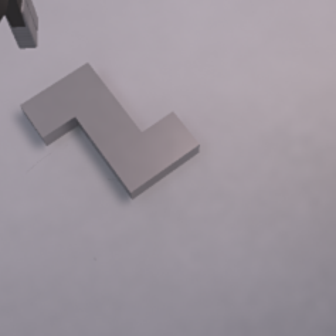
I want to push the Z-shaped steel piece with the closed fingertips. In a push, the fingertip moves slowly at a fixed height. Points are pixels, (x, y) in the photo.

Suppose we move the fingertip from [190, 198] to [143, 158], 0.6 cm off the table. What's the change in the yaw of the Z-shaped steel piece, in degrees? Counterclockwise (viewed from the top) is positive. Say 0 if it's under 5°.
0
